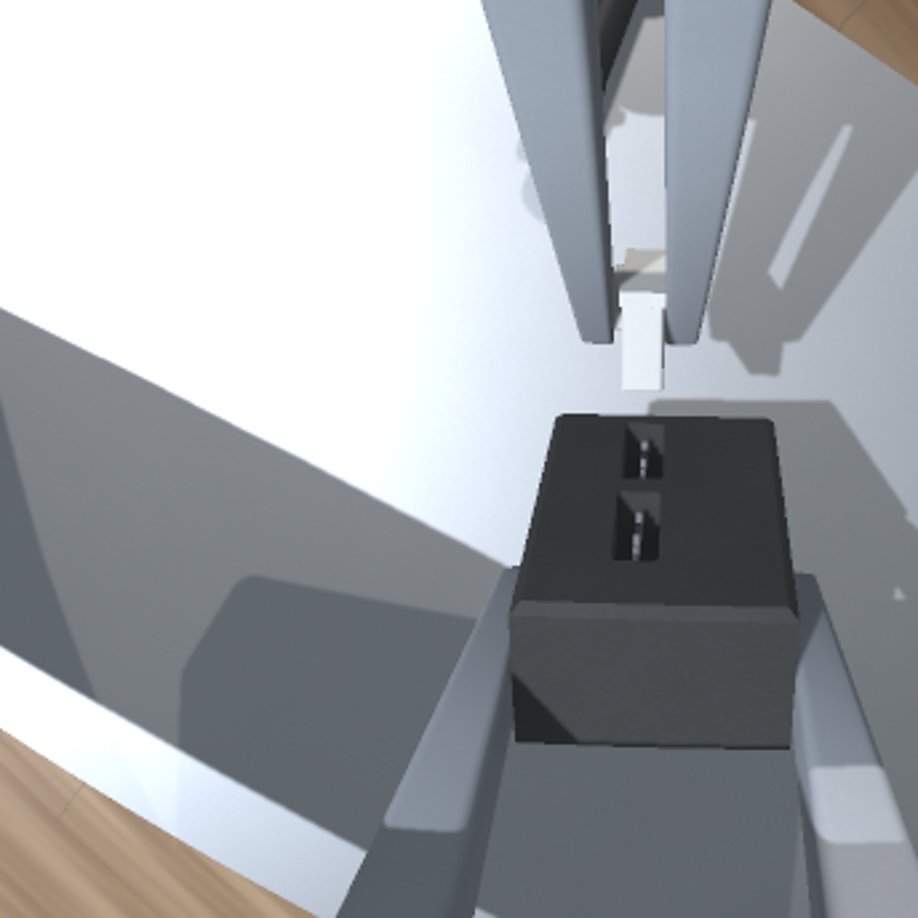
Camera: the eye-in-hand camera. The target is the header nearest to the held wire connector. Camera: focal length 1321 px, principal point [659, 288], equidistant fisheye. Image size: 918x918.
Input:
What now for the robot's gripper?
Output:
It's lined up and straight, so guide it straight in.

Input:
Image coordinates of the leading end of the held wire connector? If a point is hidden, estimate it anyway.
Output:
[644, 367]

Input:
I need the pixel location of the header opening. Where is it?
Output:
[643, 450]

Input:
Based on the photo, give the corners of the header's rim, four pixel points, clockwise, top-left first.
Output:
[625, 423], [665, 424], [662, 479], [619, 478]

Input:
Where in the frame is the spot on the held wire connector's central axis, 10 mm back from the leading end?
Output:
[644, 299]

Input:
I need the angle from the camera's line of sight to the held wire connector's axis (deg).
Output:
68°

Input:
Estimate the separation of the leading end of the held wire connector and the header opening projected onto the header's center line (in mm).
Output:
12.7 mm

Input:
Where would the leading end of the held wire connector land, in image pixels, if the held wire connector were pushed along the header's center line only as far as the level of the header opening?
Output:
[643, 450]

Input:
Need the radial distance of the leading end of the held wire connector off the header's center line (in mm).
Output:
0.0 mm

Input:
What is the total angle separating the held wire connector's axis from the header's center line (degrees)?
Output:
0°
